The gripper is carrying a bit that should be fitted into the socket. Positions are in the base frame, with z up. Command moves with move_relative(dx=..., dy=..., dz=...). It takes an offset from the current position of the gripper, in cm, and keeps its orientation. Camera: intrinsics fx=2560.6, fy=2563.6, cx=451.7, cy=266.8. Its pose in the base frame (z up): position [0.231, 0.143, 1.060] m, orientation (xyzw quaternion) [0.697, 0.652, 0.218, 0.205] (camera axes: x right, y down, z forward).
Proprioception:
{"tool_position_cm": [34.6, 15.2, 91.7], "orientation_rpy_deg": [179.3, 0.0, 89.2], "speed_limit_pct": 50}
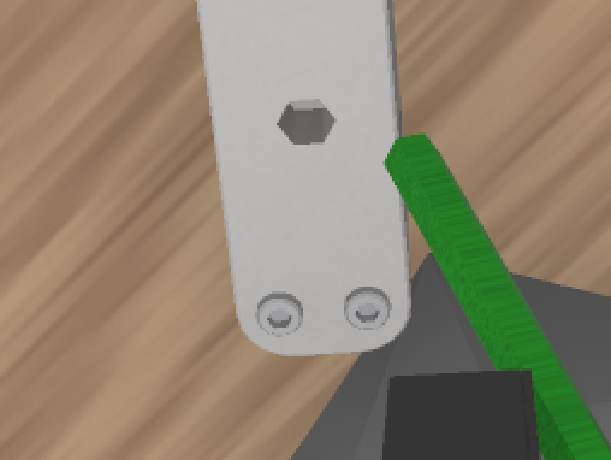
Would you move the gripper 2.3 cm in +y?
move_relative(dx=0.0, dy=2.3, dz=0.0)

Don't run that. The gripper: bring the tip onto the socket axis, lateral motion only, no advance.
move_relative(dx=0.2, dy=-0.9, dz=0.0)
